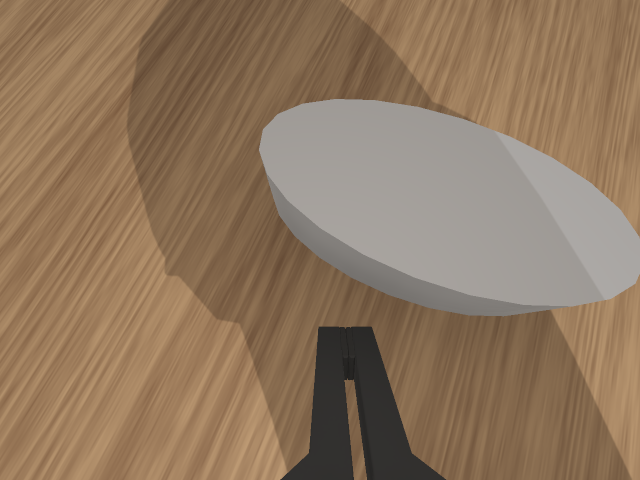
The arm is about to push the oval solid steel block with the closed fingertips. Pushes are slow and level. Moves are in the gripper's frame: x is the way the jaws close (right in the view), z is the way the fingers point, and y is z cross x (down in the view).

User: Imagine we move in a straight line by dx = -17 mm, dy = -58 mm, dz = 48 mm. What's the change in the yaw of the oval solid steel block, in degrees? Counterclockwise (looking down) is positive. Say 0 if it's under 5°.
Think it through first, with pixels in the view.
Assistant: The push goes from [344, 337] to [302, 155].
In the view, it goes mostly up.
The center of mass is at [423, 212]. Projected to the push's height, it's at [419, 217].
The push's line passes left of the center of mass.
Pushing up, left of the center of mass, turns it clockwise.
Answer: -28
